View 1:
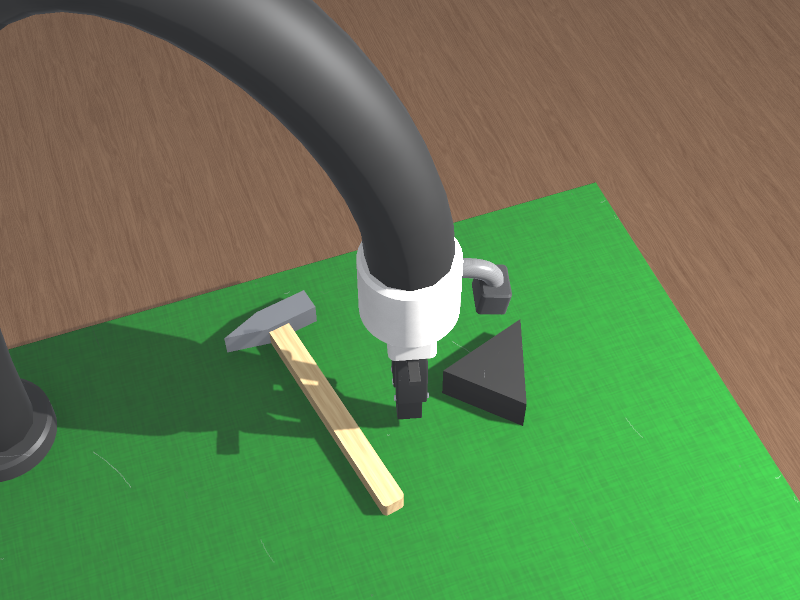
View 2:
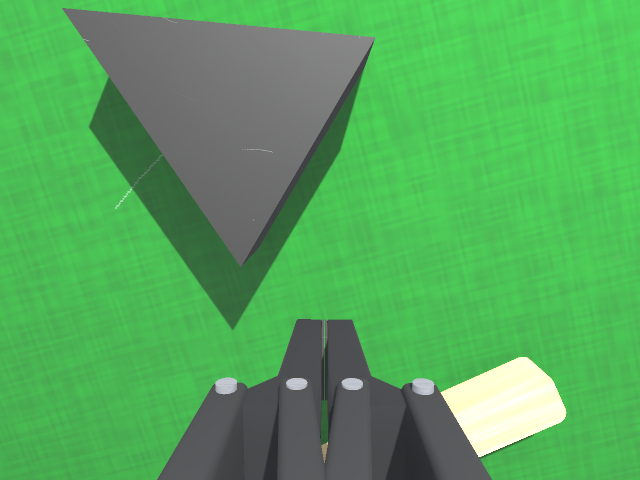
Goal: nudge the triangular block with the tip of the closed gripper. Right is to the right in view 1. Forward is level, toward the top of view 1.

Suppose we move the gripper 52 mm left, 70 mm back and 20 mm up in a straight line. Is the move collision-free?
Yes
